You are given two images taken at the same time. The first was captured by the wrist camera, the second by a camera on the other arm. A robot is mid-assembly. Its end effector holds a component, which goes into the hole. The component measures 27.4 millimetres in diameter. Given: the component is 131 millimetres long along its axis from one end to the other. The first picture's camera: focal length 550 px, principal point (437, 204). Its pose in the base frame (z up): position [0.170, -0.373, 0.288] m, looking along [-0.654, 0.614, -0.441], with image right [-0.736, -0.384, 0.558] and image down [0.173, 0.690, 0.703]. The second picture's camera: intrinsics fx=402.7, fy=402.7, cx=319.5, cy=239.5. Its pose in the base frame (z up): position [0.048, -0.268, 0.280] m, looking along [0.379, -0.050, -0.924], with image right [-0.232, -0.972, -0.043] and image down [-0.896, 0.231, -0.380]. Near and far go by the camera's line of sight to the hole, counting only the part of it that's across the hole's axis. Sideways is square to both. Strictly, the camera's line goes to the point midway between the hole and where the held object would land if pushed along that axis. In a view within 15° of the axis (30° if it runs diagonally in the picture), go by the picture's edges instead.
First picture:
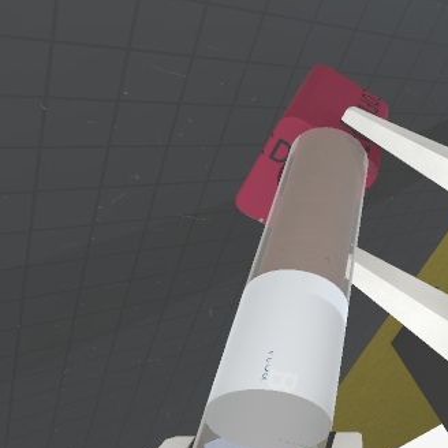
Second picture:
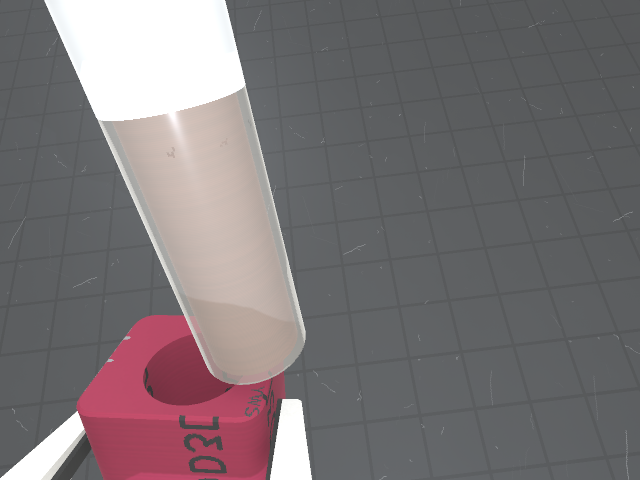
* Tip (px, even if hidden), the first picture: (329, 158)
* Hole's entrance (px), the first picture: (314, 186)
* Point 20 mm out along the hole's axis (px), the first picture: (304, 214)
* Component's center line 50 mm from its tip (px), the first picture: (305, 262)
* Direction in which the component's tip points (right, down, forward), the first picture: [-0.01, -0.66, 0.75]
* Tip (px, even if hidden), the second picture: (256, 345)
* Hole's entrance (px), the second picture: (197, 364)
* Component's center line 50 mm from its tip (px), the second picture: (198, 173)
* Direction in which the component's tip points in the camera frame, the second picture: [0.16, 0.84, 0.51]
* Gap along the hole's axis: 6.0 mm
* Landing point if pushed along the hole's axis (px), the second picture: (258, 362)
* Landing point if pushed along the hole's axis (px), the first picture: (332, 151)
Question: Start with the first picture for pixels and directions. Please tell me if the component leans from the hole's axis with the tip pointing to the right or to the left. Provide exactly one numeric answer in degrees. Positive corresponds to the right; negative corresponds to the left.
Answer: -4.0
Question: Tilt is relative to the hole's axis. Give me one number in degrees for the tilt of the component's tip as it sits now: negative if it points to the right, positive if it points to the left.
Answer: +4.0°
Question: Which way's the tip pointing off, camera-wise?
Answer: Toward the camera.
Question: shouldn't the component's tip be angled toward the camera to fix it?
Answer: no
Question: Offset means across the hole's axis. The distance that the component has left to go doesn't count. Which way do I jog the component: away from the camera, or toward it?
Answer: away
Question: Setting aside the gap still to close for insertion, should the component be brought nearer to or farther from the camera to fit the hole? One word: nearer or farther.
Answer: farther
